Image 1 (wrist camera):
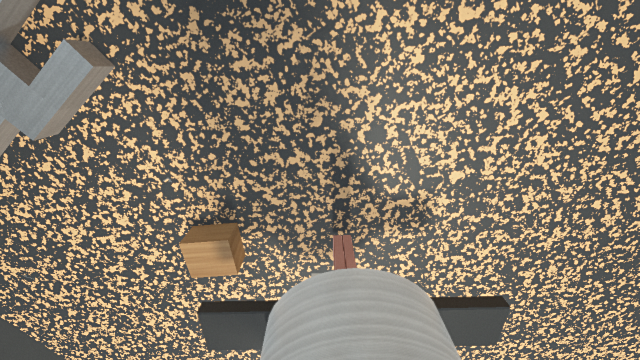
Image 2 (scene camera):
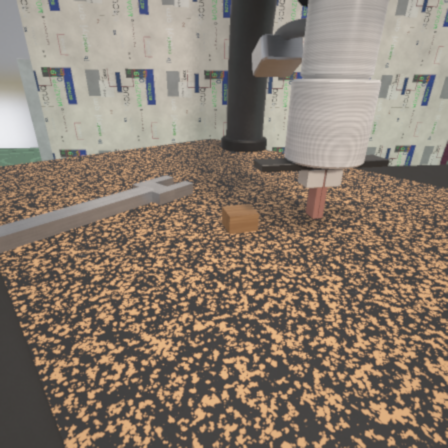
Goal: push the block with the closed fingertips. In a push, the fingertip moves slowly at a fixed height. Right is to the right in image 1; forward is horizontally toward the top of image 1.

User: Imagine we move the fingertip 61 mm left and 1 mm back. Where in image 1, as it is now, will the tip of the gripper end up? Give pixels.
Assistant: [233, 246]

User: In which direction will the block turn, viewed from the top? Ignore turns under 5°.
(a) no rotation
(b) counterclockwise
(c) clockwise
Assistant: a
